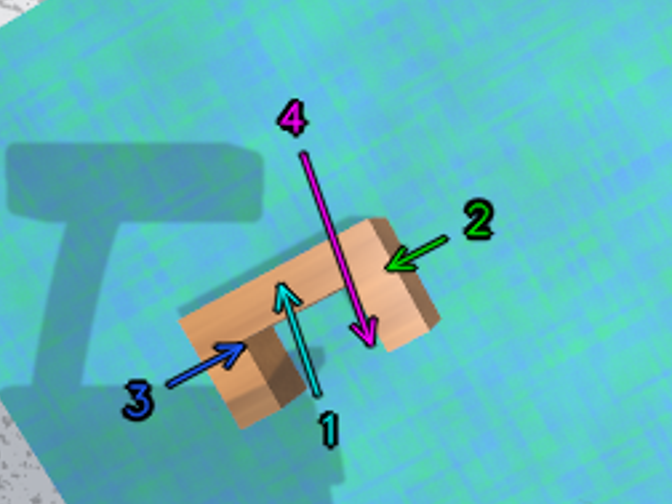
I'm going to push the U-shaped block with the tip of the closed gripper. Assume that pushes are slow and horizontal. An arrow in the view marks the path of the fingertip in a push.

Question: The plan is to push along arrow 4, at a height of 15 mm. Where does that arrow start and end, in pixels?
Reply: From (303, 154) to (370, 343)

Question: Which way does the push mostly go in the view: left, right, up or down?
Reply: down

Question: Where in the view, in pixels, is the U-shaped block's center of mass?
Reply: (310, 308)

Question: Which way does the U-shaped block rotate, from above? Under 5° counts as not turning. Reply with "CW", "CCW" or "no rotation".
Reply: CW
